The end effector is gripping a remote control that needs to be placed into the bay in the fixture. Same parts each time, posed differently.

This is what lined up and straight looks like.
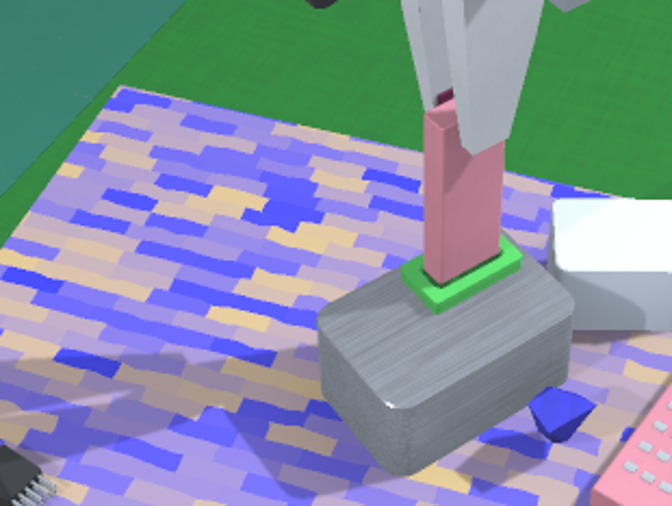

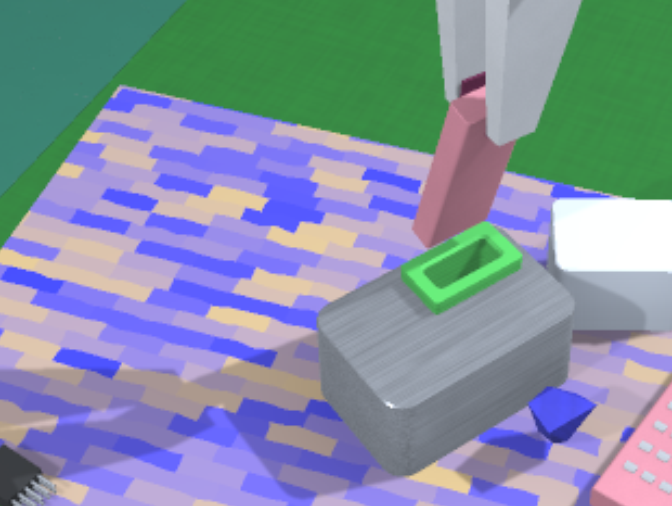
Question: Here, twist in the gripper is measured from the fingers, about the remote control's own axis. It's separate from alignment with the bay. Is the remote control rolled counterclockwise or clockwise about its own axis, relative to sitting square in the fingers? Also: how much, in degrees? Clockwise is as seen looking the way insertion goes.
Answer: 0°

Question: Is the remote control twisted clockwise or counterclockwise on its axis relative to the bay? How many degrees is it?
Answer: 0°

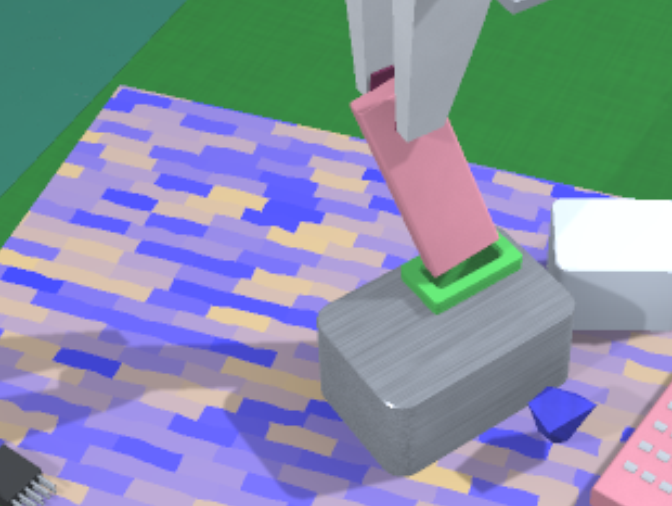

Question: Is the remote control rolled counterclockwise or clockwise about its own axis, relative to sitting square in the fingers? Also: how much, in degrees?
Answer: 6° clockwise

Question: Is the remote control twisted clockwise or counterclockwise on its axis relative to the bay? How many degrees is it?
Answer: 9° clockwise

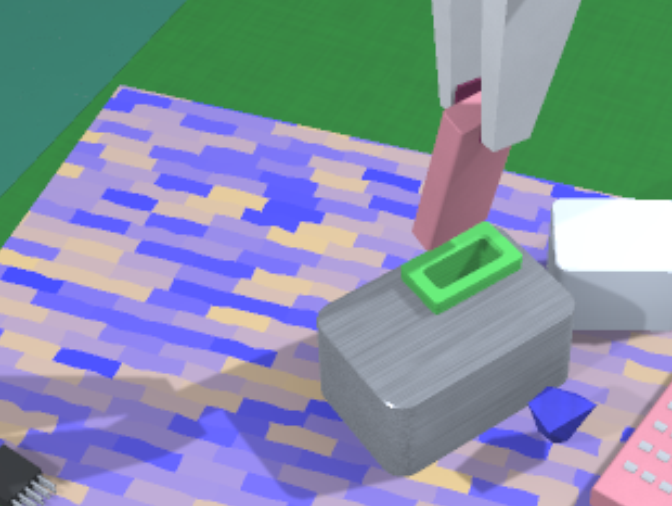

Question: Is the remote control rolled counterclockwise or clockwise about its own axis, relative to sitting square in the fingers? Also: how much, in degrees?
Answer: 1° counterclockwise

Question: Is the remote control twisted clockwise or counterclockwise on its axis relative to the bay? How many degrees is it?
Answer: 1° counterclockwise

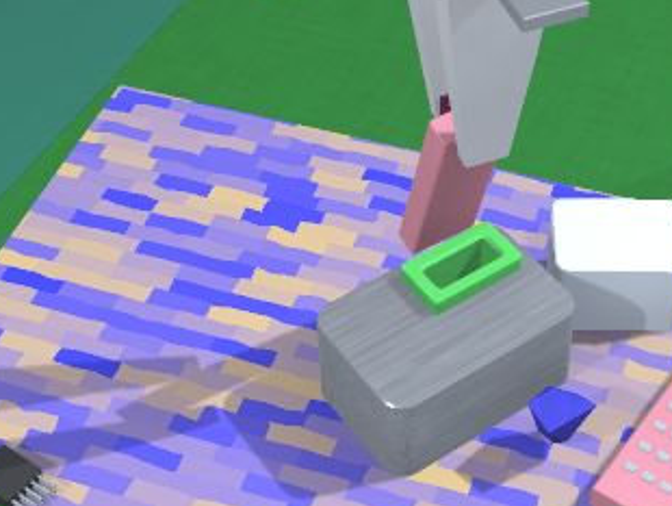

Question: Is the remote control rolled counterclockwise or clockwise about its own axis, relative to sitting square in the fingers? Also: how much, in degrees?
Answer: 11° counterclockwise

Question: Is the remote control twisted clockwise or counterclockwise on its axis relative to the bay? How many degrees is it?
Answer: 3° clockwise
